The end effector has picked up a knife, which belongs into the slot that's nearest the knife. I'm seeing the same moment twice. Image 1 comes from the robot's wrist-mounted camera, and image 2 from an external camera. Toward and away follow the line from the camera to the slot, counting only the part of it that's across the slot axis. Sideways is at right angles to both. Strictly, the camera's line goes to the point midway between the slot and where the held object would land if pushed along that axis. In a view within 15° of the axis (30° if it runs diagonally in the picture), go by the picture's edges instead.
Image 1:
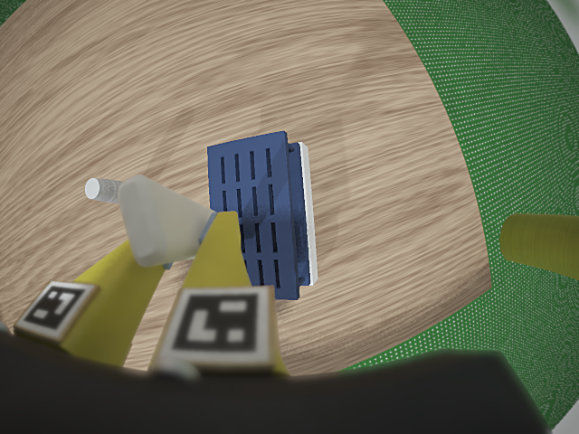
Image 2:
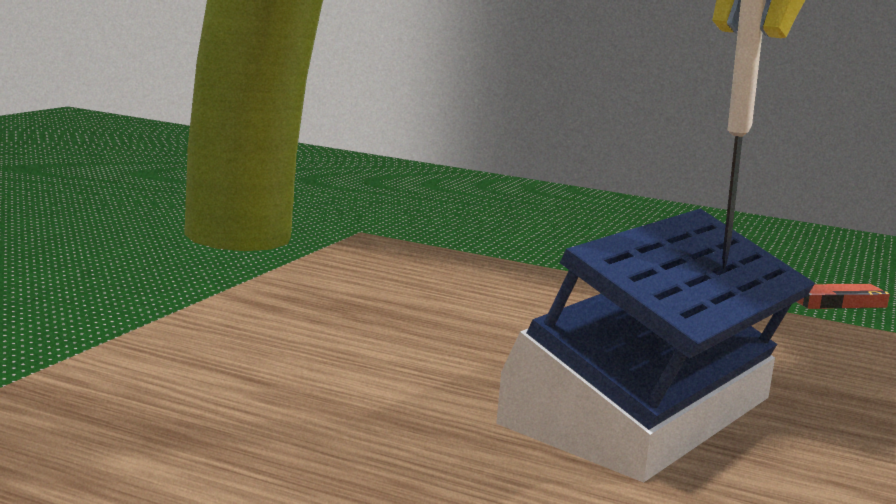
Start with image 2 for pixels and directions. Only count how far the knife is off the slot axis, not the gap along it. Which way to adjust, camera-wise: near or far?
Far.
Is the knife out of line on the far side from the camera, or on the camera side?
On the camera side, 1.9 mm.
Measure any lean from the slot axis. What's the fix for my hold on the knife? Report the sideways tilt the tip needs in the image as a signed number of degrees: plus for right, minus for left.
-21°
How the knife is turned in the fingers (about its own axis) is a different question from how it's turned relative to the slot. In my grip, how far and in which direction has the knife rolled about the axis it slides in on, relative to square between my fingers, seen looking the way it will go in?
19° counterclockwise
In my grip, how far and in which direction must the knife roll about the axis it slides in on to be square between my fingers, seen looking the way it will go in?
19° clockwise
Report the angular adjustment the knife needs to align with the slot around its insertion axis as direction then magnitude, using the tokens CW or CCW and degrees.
CW 19
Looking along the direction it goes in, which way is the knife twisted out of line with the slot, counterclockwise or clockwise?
It's twisted 19° counterclockwise out of line.
